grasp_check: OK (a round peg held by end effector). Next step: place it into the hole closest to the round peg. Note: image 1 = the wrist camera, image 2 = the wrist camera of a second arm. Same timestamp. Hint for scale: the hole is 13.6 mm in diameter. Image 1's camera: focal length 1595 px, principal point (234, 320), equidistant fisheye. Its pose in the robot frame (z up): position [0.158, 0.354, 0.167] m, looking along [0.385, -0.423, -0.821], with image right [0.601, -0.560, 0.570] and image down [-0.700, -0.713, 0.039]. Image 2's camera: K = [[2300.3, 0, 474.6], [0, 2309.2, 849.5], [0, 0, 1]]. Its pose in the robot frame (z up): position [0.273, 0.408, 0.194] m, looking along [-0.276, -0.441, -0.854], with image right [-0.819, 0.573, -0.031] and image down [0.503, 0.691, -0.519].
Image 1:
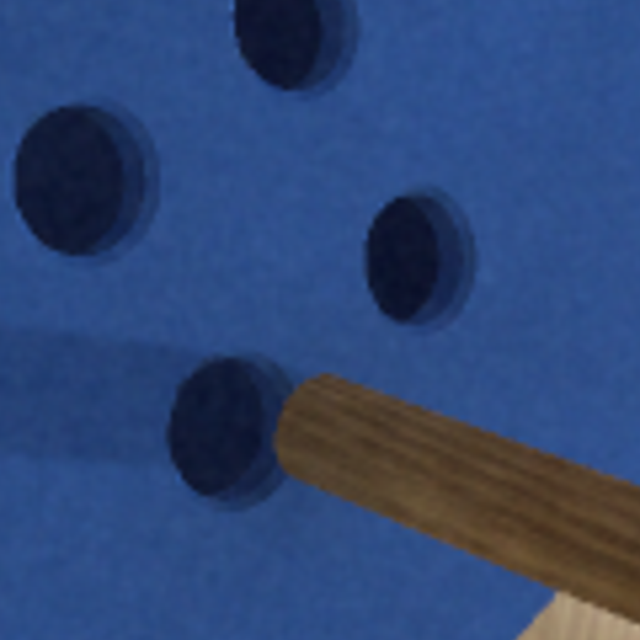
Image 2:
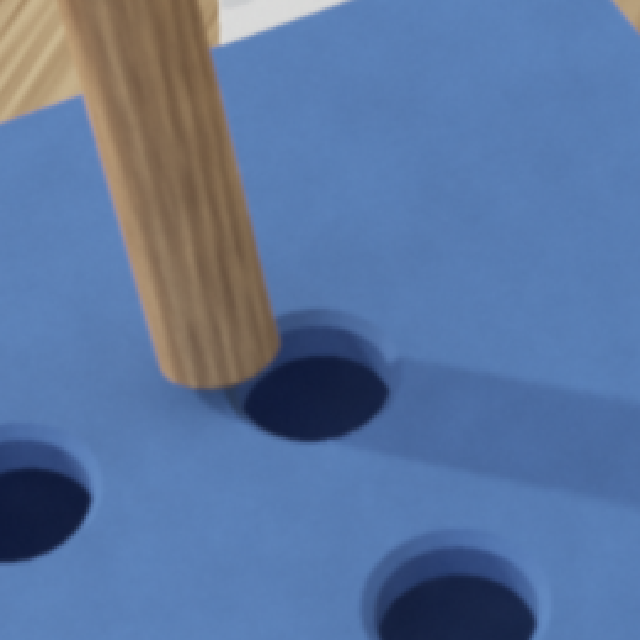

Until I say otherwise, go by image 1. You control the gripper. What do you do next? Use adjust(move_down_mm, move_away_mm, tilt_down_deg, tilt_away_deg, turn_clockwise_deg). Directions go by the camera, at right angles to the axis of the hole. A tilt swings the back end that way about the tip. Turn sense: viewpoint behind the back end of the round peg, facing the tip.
adjust(1.6, -7.8, -10, -10, 0)
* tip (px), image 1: (311, 425)
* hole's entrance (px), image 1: (235, 430)
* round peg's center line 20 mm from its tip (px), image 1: (469, 488)
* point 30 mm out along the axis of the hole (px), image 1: (451, 466)
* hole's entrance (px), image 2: (313, 374)
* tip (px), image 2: (220, 357)
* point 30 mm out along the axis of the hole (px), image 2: (277, 99)
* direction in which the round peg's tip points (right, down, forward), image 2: [0.14, 0.69, 0.71]
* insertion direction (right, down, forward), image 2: [0.03, 0.52, 0.85]
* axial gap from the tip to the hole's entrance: 1 mm
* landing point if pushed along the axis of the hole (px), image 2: (222, 367)
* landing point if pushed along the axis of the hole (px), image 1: (302, 424)
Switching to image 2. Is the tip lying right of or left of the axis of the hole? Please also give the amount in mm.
8 mm left
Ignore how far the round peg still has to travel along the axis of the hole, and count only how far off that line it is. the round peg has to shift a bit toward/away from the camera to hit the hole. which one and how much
toward, 2 mm
